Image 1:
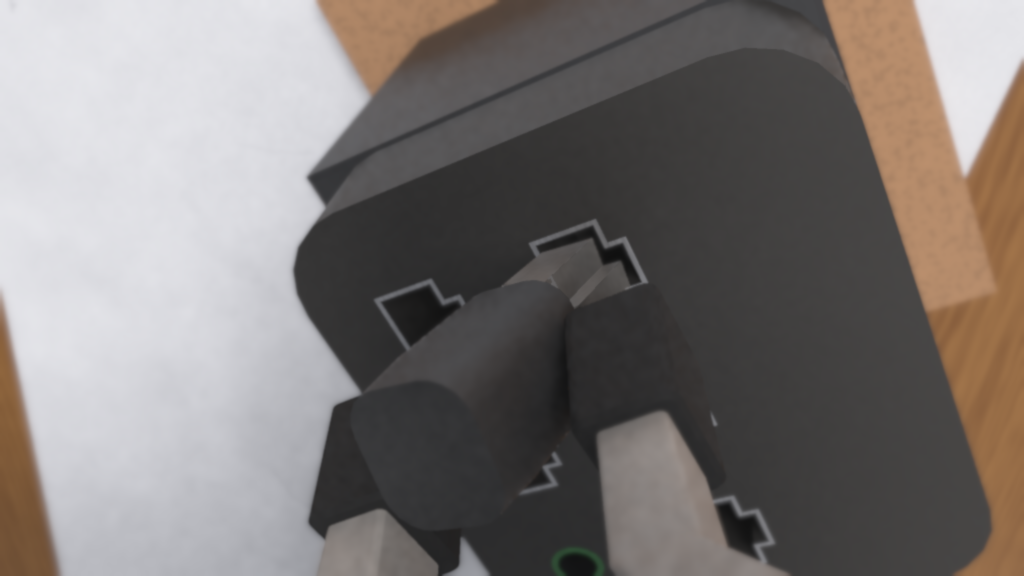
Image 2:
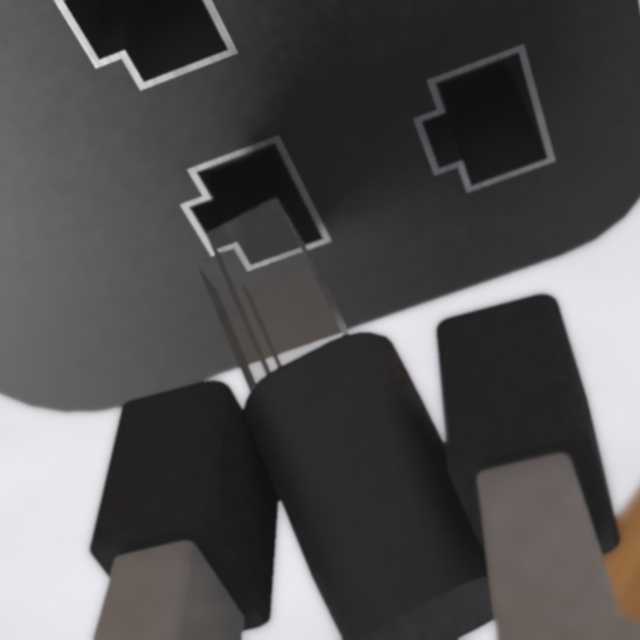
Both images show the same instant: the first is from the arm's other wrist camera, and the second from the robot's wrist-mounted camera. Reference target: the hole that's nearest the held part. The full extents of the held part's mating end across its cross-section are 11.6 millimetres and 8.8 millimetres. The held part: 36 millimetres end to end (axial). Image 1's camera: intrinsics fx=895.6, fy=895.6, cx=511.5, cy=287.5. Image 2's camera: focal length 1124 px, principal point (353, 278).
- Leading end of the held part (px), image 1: (585, 292)
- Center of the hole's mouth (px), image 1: (586, 278)
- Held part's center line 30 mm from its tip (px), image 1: (460, 422)
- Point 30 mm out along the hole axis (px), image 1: (553, 453)
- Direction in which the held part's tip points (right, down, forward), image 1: [0.42, -0.36, 0.83]
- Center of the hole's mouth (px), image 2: (262, 206)
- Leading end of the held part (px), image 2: (262, 247)
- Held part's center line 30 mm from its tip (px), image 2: (402, 552)
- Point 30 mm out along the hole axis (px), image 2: (301, 479)
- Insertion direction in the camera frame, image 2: [-0.15, -0.69, 0.71]
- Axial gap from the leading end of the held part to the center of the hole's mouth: 4.4 mm
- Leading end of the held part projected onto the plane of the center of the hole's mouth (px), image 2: (257, 214)
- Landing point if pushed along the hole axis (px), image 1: (589, 271)
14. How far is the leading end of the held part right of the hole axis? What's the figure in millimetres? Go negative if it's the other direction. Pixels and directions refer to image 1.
0.2
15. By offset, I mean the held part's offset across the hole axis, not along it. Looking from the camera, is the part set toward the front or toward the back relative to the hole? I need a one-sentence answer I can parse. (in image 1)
It is set toward the front.
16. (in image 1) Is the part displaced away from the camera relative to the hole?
No
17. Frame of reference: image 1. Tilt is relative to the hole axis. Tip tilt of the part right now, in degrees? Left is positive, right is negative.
-16°
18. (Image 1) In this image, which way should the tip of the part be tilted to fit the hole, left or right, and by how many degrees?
Left, 16 degrees
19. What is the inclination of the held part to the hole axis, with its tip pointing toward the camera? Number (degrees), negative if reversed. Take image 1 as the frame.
-7
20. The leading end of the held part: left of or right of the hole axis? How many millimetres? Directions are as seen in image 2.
Left, 0.5 mm
